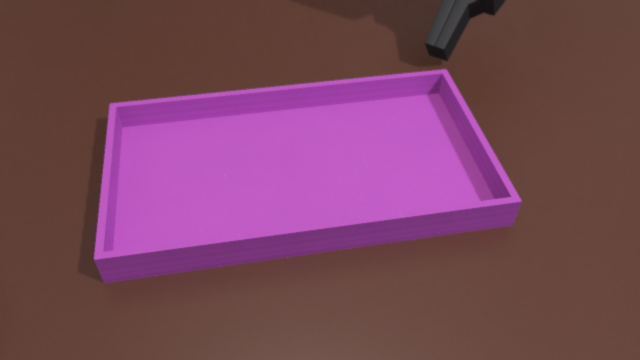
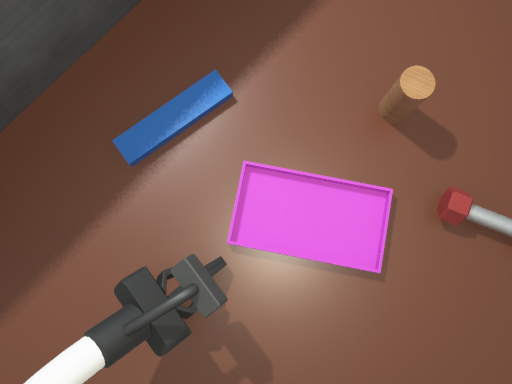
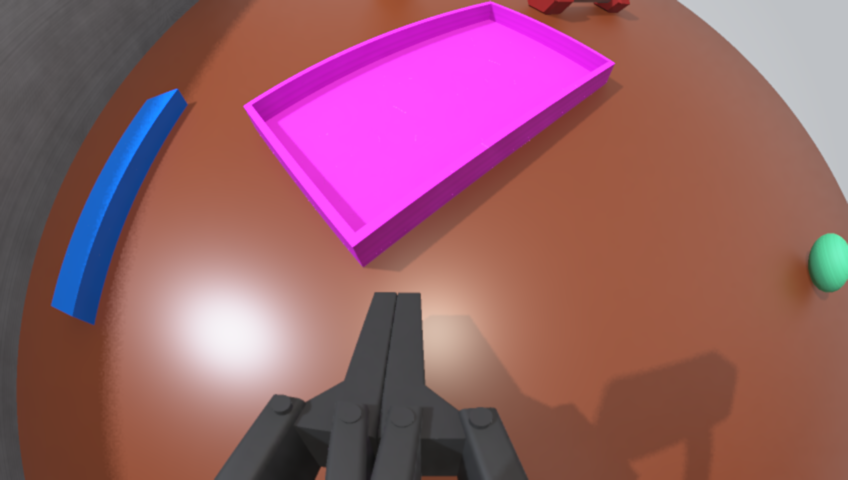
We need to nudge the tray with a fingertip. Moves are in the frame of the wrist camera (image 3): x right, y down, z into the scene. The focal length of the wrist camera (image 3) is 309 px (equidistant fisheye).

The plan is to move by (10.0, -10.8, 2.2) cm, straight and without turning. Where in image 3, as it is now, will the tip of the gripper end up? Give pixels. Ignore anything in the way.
(606, 78)

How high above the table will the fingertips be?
4.1 cm

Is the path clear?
Yes.
